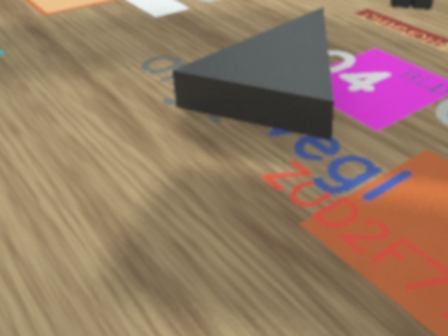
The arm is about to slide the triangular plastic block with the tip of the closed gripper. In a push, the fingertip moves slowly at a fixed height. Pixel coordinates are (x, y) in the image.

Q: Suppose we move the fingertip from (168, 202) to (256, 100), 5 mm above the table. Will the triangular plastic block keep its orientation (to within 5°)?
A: Yes.
